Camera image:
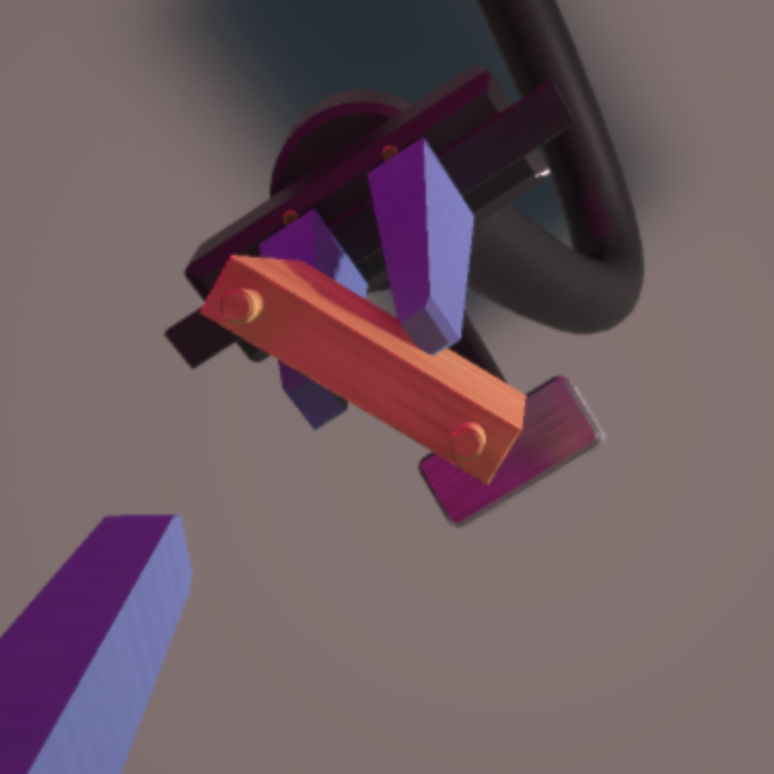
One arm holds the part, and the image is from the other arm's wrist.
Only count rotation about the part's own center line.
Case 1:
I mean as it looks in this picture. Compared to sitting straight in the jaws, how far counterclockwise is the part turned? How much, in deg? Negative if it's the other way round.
27
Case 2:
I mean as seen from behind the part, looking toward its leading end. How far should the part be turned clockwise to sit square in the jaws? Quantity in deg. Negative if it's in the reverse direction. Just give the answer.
-27
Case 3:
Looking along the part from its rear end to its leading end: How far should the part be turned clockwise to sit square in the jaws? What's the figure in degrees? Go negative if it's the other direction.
-27
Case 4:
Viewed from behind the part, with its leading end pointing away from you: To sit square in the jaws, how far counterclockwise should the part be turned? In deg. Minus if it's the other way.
27
